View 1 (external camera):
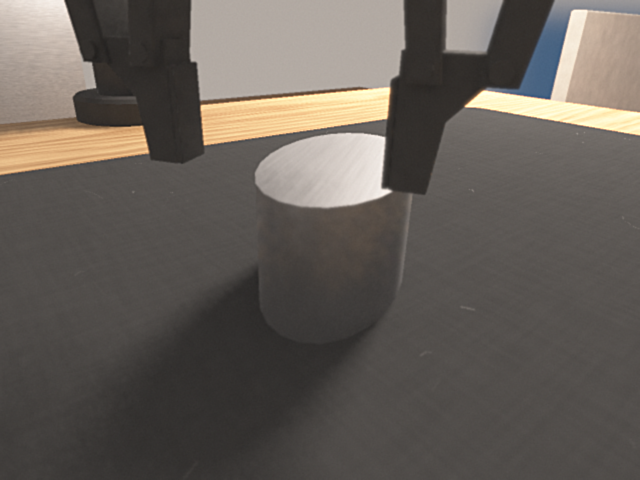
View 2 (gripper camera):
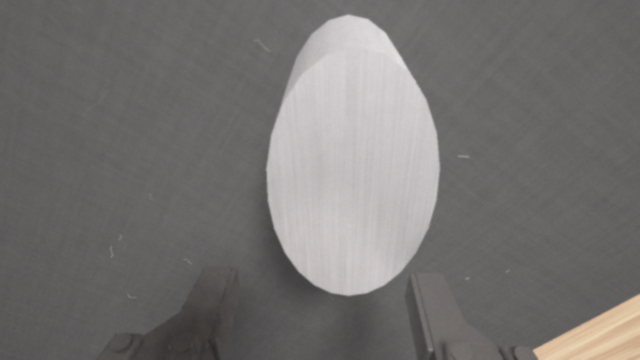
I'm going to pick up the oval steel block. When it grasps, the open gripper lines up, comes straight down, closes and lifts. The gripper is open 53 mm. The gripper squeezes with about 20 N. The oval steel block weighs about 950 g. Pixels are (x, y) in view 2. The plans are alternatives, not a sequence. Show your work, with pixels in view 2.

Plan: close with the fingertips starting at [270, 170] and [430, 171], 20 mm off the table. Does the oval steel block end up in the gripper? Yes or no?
Way in: clear.
The fingers overlap it by 20 mm from their tips.
Width at the pads: 46 mm
Once gripped, the pads press on it head-on.
Weight: about 950 g
Center of mass: [348, 163], 3 mm horizontally from the middle of where it's gripped
The pads can hold that.
Answer: Yes

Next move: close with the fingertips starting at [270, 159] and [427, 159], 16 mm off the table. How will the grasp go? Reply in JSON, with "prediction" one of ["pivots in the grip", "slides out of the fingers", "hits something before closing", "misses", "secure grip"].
Way in: clear.
The fingers overlap it by 24 mm from their tips.
Width at the pads: 46 mm
Once gripped, the pads press on it head-on.
Weight: about 950 g
Center of mass: [348, 163], 2 mm horizontally from the middle of where it's gripped
The pads can hold that.
Answer: {"prediction": "secure grip"}
